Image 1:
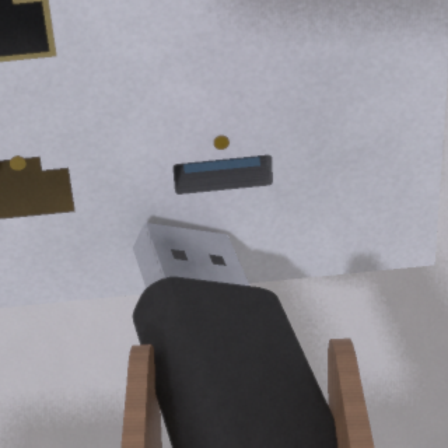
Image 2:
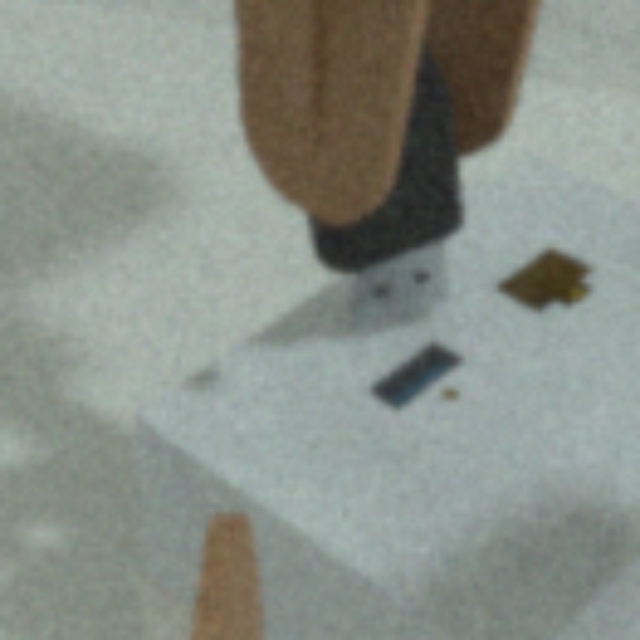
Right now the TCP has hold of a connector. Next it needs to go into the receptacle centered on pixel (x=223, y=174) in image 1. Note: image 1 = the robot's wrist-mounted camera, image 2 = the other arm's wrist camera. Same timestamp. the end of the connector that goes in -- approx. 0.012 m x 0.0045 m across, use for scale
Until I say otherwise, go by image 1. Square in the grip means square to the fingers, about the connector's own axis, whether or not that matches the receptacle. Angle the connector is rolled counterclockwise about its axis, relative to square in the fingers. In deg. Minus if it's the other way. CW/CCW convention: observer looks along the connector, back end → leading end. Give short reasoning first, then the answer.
Across its leading end, its midline runs from (137,234) to (221,246)
Square in the fingers, that would run from (134,251) to (225,230)
So it's rolled about 26° clockwise
So: -26
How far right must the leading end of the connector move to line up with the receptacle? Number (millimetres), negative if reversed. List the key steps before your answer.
Leading end at (180,240), receptacle at (223,174)
Gap along the axis ≈ 2.3 mm
Pushed straight in, it lands at (178,228)
Its miss has a component of 52.1 px left
Scale that way ≈ 7.82 px/mm
Offset = 52.1 / 7.82 = 6.7 mm
So: 6.7
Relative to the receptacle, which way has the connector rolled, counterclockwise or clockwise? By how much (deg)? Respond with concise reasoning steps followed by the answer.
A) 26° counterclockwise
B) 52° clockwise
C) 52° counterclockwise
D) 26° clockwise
Across its leading end, its midline runs from (137,234) to (221,246)
Matched to the receptacle, that would run from (134,251) to (225,230)
So it's rolled about 26° clockwise
So: D
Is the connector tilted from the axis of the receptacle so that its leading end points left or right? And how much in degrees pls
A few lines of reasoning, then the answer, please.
Leading end at (180,240)
30 mm back along its center line: (252,427)
If it were straight, that would be at (204,433)
The difference has a component of 48.5 px right
At about 9.39 px/mm, that's 48.5 / 9.39 = 5.2 mm
Its back end leans asin(5.2 / 30) = 10° that way, so its leading end points left
So: 10° left
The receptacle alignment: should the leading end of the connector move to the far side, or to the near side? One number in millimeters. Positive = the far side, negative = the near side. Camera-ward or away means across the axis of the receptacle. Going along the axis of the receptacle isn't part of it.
-7.8
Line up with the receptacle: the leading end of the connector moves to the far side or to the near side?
near side
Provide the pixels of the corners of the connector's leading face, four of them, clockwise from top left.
(143,221), (228,233), (215,259), (131,248)
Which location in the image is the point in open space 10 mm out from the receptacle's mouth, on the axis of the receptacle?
(232,228)
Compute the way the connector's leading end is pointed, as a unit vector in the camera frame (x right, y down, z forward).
[-0.22, -0.51, 0.83]
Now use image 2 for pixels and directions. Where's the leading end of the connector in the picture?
(398,305)
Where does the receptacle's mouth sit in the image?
(416,374)
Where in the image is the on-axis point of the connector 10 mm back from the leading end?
(390,247)
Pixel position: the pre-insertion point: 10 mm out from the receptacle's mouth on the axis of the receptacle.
(418,308)
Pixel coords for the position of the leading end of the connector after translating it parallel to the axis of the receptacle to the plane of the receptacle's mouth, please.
(398,320)
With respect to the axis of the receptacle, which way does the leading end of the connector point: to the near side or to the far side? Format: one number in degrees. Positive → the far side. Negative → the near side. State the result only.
7
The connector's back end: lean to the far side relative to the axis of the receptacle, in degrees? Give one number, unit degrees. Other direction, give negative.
-7
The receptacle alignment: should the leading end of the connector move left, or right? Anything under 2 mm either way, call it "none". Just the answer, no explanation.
right
